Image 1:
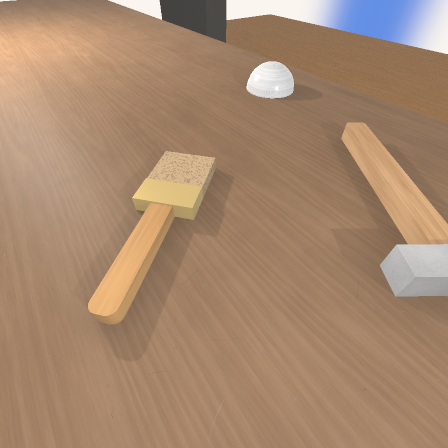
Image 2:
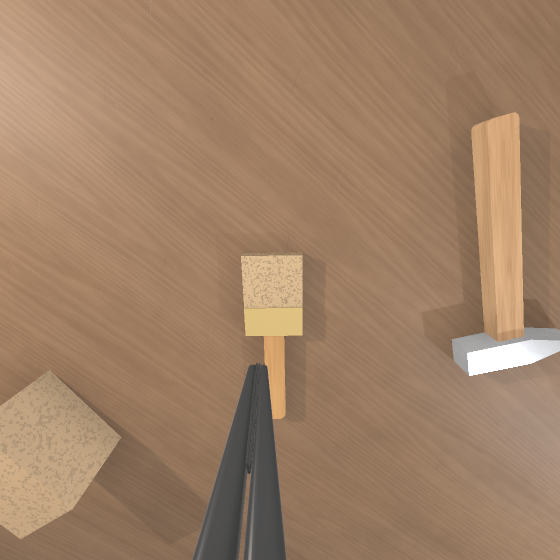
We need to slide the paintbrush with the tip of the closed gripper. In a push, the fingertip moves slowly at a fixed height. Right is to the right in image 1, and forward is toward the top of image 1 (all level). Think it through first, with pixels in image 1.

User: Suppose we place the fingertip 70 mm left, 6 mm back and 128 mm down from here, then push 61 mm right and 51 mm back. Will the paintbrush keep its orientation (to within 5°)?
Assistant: Center of mass: (166, 203)
Path: (106, 173) to (165, 214)
Looking along the push, its line passes 9 mm right of the center of mass.
Pushing on the right turns it counterclockwise.
Answer: No.
